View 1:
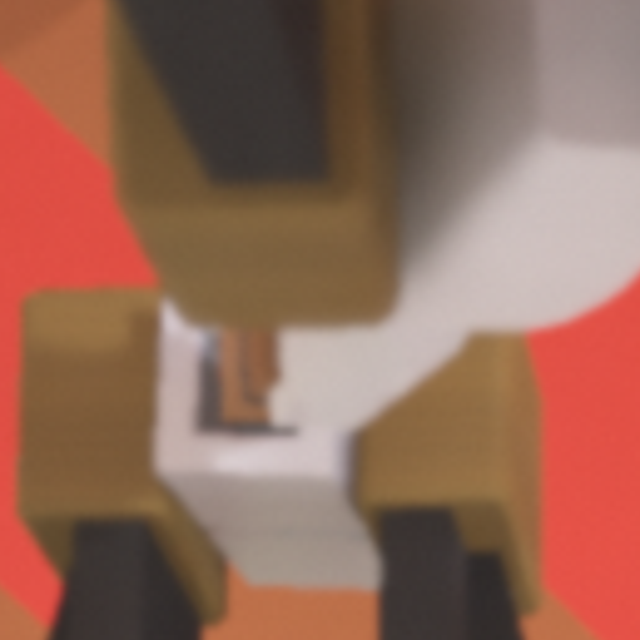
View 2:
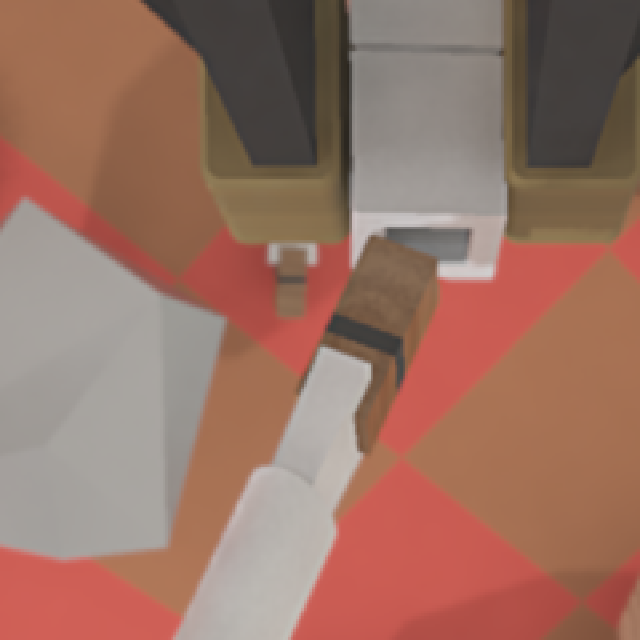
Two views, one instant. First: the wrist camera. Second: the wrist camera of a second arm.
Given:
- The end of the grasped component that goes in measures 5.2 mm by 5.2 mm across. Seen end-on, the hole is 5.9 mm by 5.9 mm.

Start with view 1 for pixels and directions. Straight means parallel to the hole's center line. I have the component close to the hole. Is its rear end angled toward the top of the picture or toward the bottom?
Bottom
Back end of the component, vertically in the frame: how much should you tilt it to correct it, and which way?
9°, up
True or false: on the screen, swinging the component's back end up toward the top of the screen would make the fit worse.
False
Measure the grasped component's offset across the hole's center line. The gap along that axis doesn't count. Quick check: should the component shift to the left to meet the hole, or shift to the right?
It should shift to the left.
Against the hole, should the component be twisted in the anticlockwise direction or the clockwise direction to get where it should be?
clockwise
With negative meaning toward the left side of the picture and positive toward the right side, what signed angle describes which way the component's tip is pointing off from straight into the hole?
-23°
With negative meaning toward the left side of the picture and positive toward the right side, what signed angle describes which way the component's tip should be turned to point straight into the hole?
+23°
